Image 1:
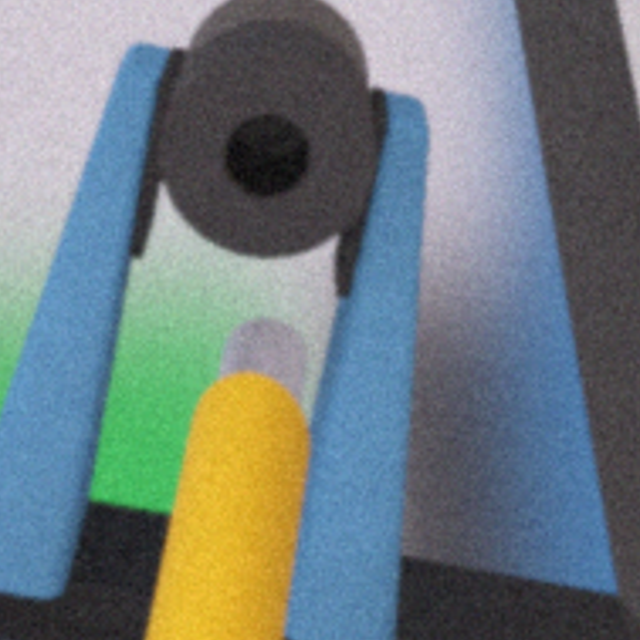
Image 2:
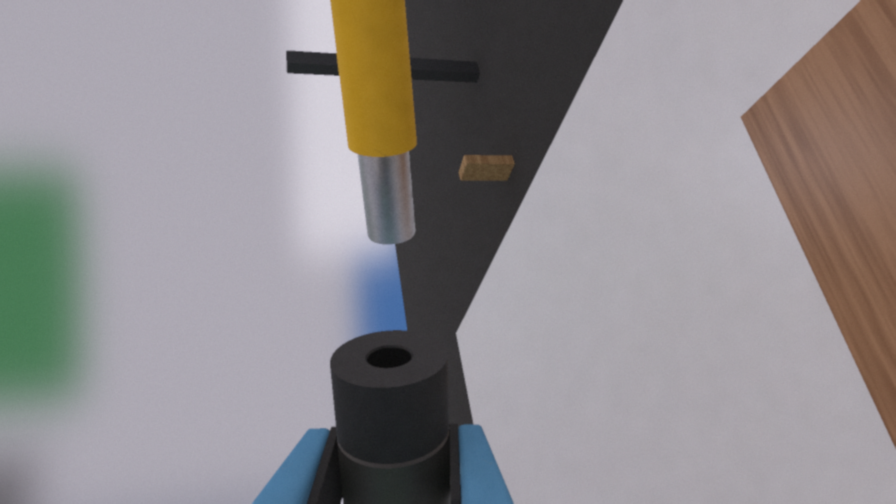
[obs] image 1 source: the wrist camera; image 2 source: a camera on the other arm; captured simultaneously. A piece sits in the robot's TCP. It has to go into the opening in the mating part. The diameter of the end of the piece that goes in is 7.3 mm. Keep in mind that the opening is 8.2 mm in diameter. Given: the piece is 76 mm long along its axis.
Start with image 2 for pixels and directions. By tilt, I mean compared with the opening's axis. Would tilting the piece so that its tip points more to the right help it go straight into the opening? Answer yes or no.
no
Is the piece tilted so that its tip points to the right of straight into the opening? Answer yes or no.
yes
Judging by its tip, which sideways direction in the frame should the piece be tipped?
Left
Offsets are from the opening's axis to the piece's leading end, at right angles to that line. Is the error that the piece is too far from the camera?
No
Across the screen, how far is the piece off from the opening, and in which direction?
2 mm to the right
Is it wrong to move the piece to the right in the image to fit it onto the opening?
Yes
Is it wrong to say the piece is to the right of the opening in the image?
No
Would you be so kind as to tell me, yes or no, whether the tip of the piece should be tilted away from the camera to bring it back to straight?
No
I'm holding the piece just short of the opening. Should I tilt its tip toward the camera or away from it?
Toward the camera.
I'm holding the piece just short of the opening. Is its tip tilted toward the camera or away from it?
Away from the camera.
